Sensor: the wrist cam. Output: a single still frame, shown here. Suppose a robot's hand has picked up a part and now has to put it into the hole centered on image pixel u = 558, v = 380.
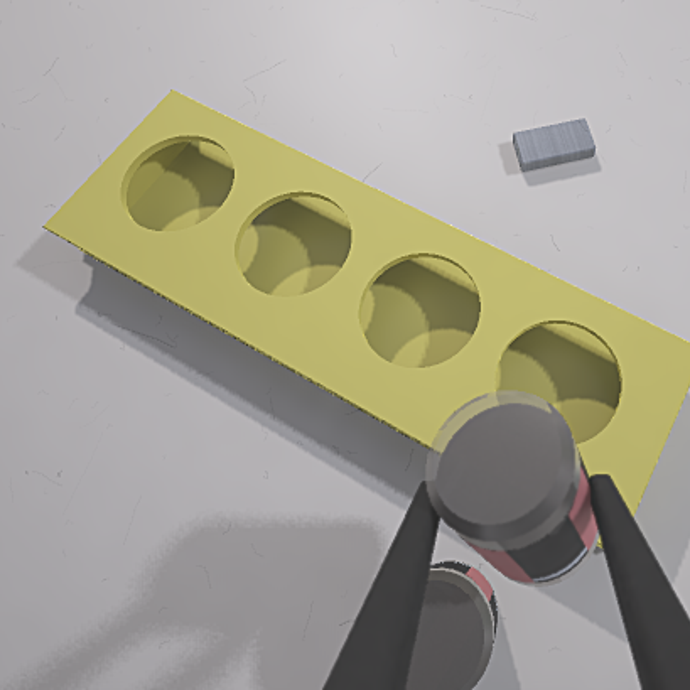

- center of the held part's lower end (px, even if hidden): (541, 521)
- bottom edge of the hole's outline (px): (560, 446)
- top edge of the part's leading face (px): (543, 470)
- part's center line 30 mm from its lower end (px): (506, 471)

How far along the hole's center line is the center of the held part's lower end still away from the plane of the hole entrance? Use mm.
Unclear from nearly end-on: roughly 20 to 38 mm. A side view would help.
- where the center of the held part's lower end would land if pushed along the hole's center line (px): (537, 521)
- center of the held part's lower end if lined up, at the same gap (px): (566, 355)

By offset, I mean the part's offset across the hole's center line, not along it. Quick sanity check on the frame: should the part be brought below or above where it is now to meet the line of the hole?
Above

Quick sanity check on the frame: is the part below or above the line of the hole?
Below

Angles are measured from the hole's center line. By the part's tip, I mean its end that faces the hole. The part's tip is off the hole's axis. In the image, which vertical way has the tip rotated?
Down

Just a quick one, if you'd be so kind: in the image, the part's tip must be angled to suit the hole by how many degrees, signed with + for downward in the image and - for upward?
-16°

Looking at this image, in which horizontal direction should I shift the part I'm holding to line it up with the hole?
To the right.

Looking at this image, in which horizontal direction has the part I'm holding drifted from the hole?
To the left.

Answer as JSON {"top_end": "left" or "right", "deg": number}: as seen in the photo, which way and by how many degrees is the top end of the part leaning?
{"top_end": "left", "deg": 14}

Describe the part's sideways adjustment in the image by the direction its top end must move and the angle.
Right, 14°
